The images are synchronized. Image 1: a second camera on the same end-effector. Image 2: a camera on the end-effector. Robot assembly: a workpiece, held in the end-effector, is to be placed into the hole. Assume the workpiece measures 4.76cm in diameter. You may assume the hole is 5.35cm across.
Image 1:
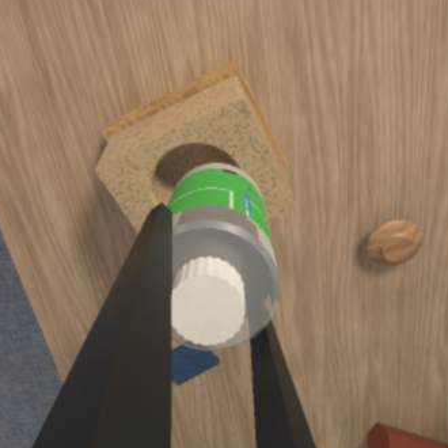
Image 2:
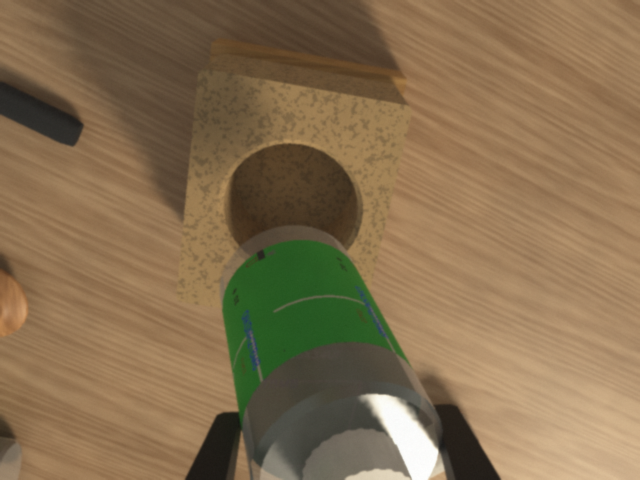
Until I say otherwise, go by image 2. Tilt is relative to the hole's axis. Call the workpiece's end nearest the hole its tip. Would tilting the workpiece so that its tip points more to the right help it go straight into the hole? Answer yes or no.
yes
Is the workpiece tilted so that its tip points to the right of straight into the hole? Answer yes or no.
no
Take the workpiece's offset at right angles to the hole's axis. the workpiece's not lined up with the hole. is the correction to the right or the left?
to the left
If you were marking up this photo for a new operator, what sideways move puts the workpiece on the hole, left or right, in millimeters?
Left, 1.8 mm
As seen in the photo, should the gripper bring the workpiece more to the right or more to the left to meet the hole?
It should bring it more to the left.
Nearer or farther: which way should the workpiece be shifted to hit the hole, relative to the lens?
Nearer
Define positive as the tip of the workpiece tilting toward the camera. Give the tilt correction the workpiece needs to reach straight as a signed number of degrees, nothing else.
-3
